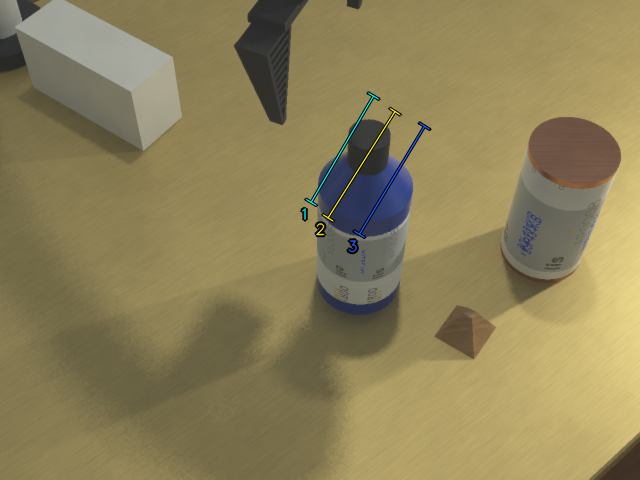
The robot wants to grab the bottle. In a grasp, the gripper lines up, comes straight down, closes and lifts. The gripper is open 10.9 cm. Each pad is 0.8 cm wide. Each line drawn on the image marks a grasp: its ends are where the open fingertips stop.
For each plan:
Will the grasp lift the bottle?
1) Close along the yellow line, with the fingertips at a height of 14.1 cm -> Yes.
